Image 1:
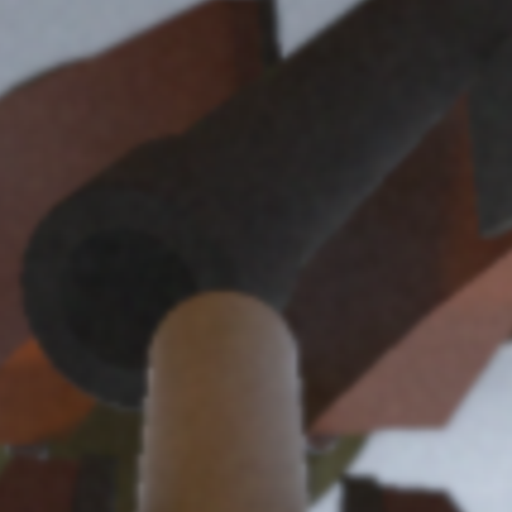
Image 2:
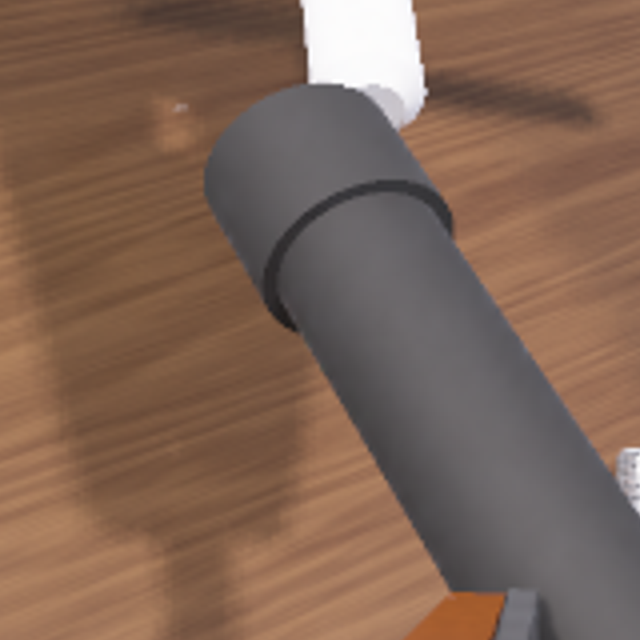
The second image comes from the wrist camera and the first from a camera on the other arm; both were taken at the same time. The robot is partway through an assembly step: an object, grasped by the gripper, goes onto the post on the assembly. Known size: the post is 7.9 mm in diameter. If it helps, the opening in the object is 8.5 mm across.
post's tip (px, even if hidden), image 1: [223, 348]
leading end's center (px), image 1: [128, 300]
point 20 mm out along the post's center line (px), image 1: [223, 226]
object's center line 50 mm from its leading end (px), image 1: [363, 90]
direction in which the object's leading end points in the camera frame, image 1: [-0.35, 0.25, -0.90]
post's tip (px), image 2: [371, 110]
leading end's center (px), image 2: [297, 160]
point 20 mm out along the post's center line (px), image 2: [398, 321]
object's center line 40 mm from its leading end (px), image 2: [567, 588]
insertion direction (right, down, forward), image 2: [-0.21, -0.74, 0.64]
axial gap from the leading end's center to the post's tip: 3 mm
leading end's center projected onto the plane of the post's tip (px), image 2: [295, 132]
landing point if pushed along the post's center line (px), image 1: [126, 319]

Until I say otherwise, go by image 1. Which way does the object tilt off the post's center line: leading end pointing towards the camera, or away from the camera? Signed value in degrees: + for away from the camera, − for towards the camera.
0

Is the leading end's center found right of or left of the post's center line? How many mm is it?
left, 5 mm

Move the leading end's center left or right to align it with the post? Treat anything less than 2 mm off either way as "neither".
right

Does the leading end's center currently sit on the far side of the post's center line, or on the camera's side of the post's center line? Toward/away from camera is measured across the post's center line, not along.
camera's side

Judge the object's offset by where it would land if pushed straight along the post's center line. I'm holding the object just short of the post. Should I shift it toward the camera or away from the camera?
I should shift it away from the camera.

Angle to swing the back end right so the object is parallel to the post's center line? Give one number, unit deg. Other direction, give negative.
-19

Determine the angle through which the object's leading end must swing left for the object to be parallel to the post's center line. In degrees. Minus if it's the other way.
-19

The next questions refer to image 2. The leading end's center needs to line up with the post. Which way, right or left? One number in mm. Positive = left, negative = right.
-5

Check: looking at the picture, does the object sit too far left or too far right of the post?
Too far left
